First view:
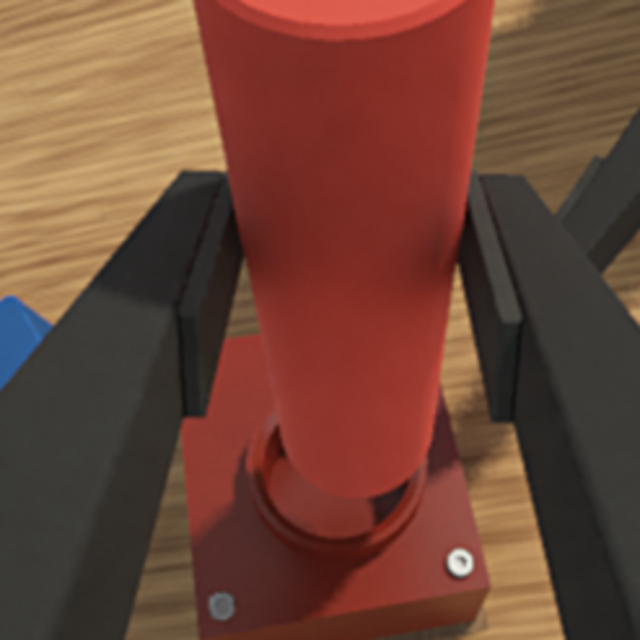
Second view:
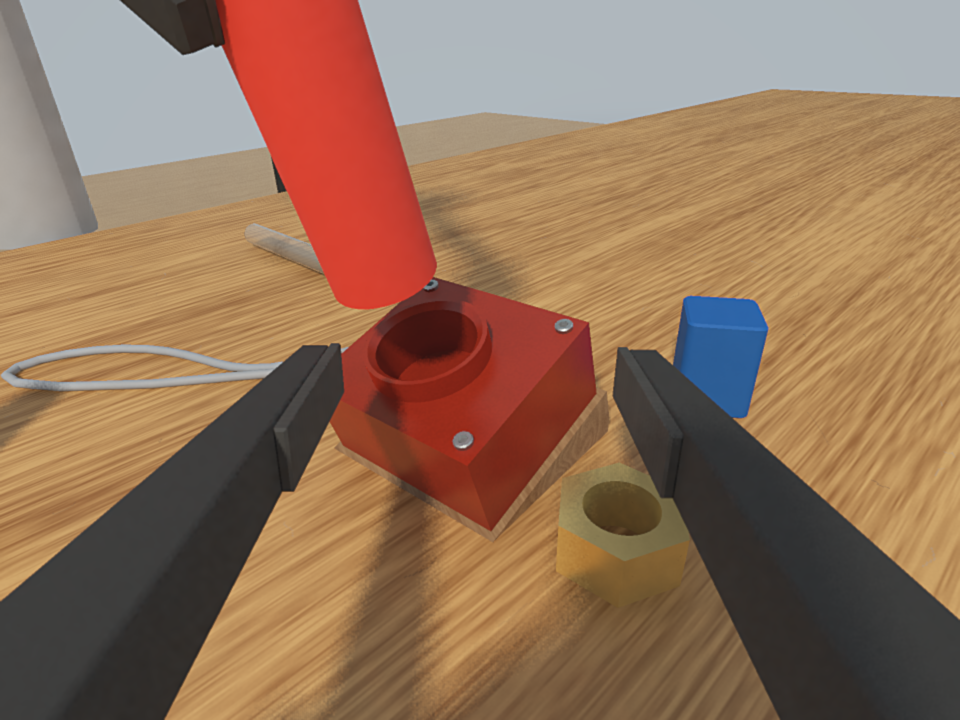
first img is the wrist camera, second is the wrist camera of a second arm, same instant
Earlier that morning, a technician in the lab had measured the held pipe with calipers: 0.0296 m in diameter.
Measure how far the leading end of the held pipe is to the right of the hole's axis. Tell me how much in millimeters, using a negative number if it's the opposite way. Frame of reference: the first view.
+4
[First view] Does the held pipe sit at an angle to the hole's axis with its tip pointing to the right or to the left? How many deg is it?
0.9° right
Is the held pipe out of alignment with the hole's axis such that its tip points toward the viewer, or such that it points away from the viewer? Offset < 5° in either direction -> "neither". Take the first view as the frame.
neither
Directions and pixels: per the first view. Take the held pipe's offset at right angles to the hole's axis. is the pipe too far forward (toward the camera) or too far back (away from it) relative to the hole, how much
too far forward, 2 mm
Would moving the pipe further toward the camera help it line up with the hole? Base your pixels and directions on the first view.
No
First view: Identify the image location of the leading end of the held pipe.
(356, 422)
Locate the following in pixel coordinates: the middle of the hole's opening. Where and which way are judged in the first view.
(336, 459)
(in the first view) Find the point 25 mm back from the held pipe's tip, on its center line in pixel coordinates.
(354, 369)
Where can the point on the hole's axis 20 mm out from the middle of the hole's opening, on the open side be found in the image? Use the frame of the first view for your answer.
(335, 424)
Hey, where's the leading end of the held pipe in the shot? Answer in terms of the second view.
(384, 276)
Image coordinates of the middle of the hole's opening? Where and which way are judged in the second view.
(424, 338)
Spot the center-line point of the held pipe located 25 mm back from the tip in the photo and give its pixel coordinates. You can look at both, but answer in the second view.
(353, 192)
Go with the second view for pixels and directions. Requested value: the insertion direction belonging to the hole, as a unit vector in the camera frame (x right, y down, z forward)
[0.22, 0.71, 0.67]
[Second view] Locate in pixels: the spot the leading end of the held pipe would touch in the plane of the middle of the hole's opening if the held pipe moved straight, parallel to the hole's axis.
(410, 343)
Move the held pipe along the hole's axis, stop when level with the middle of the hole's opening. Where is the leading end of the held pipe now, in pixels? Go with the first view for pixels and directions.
(355, 467)
